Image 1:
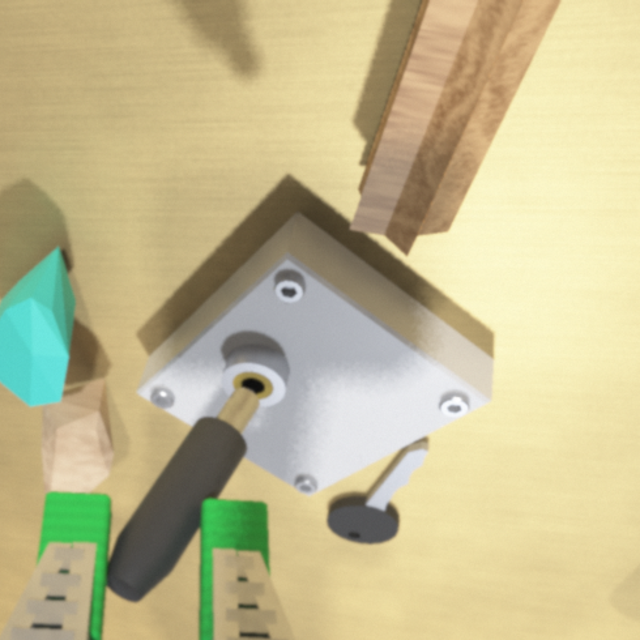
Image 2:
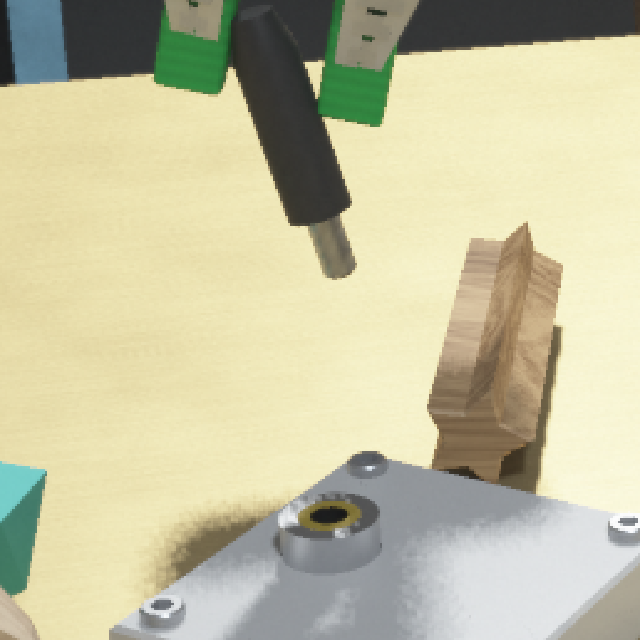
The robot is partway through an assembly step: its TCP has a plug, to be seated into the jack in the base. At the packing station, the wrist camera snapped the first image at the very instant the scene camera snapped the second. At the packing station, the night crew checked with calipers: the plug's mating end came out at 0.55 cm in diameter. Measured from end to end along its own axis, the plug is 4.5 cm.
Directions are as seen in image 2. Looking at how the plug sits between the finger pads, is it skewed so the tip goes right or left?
right
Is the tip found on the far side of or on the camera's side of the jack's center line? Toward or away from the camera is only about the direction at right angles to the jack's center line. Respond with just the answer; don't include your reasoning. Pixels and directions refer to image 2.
far side
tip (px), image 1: (248, 396)
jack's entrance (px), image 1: (252, 385)
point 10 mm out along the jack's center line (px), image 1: (244, 419)
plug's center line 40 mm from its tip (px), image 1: (136, 566)
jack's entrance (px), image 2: (329, 515)
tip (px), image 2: (342, 274)
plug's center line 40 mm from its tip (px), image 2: (260, 40)
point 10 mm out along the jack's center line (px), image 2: (325, 456)
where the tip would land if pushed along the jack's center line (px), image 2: (351, 429)
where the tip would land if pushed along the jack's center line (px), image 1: (275, 292)
